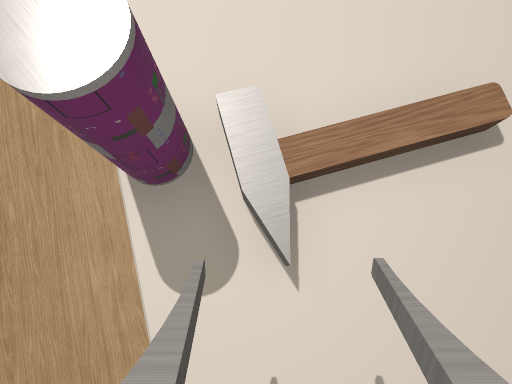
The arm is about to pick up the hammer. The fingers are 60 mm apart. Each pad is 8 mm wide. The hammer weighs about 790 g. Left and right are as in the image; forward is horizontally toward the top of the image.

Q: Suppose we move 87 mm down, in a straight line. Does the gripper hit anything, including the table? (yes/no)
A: no

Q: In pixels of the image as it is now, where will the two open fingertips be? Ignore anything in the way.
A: (224, 266) and (322, 266)
